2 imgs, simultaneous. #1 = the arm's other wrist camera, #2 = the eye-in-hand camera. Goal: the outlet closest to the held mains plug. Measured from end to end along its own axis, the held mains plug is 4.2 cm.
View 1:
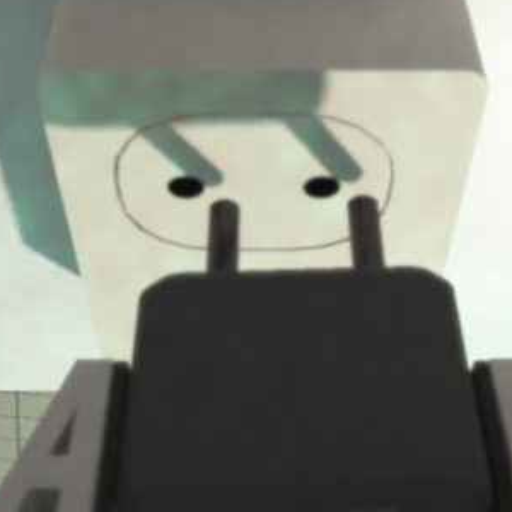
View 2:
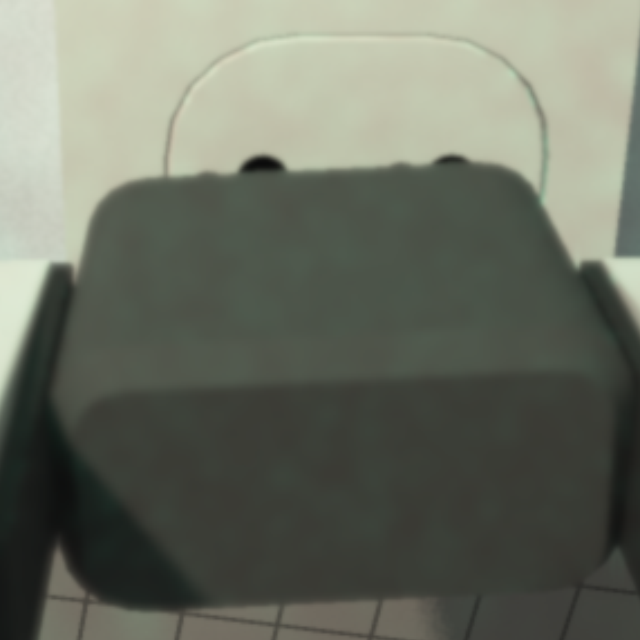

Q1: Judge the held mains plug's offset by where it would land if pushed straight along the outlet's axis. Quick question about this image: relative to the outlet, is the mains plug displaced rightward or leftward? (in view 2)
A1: It's displaced leftward.

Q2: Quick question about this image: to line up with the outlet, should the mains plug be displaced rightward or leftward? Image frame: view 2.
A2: It should be displaced rightward.

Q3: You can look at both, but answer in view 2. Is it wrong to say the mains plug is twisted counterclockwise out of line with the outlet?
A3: No

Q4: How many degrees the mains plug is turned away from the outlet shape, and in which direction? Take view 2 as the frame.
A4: 3° counterclockwise

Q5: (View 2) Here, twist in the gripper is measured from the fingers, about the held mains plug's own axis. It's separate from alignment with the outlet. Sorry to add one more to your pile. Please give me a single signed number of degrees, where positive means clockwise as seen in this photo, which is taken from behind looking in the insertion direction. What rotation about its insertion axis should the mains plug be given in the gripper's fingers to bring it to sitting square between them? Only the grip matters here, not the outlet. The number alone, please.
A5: 3

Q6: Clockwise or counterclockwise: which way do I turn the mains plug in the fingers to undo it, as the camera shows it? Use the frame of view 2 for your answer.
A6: clockwise

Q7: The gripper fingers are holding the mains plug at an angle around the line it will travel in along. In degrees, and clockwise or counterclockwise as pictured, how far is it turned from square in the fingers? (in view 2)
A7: 3 degrees, counterclockwise

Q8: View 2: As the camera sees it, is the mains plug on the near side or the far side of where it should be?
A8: the near side

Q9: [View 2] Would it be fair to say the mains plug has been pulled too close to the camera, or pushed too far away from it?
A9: pulled
